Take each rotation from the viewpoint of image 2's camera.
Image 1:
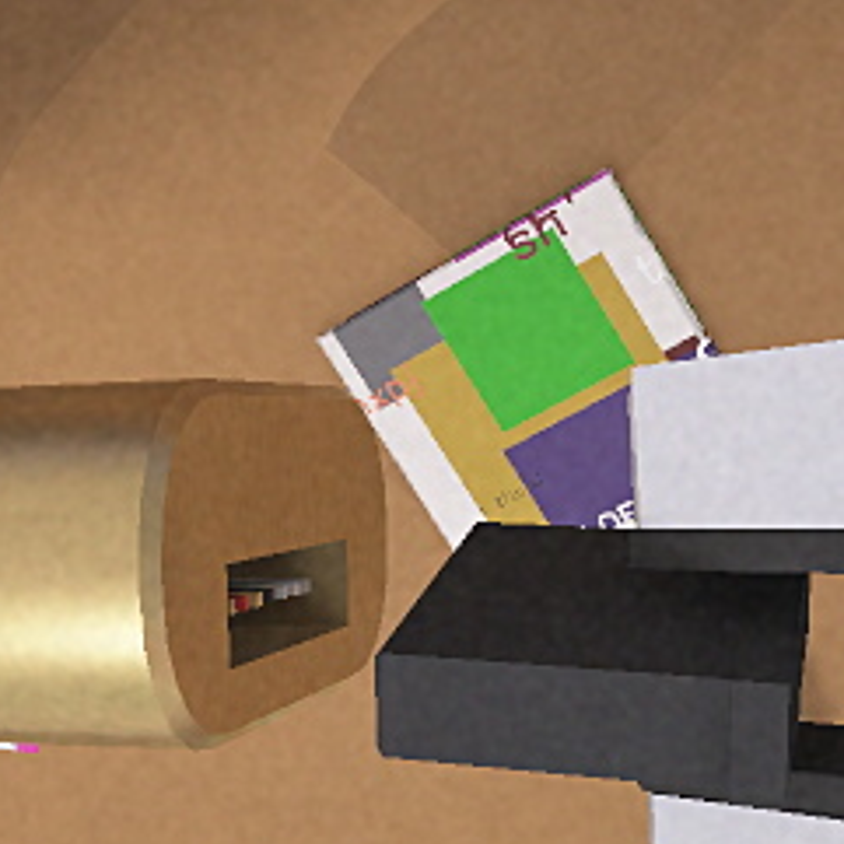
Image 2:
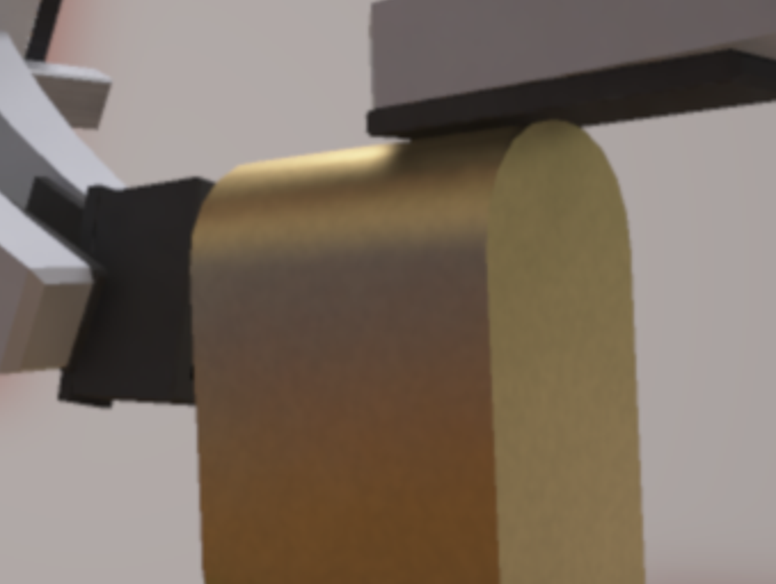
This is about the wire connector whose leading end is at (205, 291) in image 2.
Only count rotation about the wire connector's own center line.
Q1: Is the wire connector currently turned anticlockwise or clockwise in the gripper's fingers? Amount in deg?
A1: Clockwise, 13°
